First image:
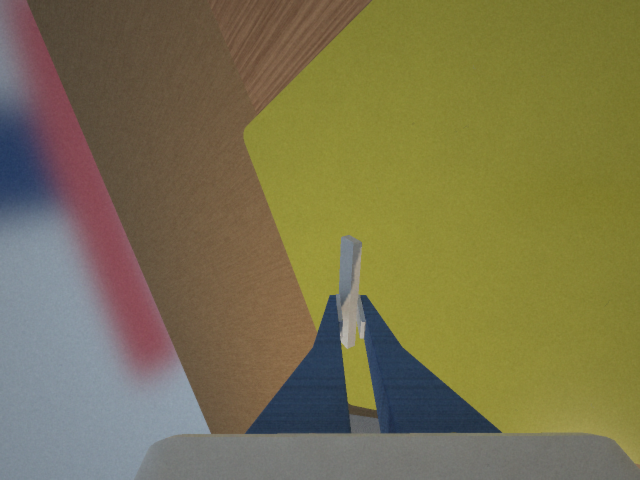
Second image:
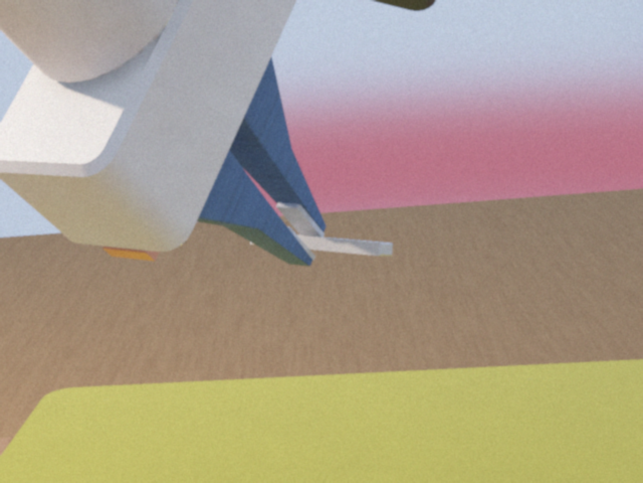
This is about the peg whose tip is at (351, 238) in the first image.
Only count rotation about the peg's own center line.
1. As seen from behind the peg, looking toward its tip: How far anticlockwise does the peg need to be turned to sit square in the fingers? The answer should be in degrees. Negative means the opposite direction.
31
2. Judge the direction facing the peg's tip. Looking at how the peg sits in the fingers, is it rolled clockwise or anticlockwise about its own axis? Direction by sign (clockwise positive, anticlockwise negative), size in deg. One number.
-31
